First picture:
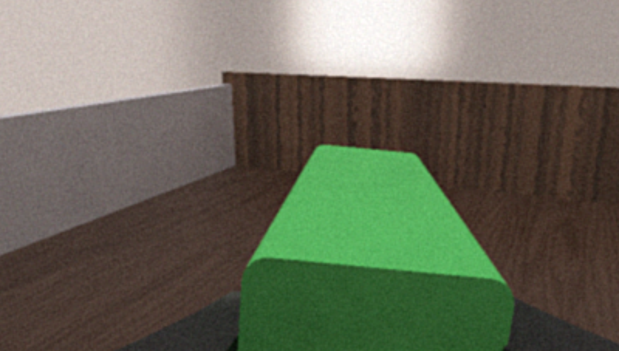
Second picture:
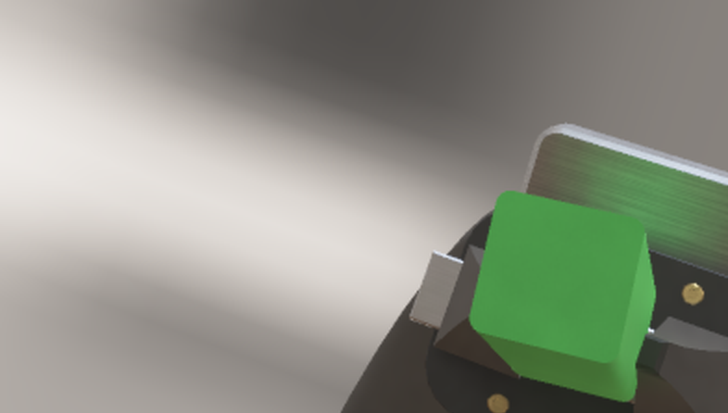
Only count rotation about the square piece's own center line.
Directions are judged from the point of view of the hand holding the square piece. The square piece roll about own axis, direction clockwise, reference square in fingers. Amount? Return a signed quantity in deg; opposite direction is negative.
7
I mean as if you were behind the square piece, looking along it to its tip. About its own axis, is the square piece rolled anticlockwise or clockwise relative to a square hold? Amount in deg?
7° clockwise
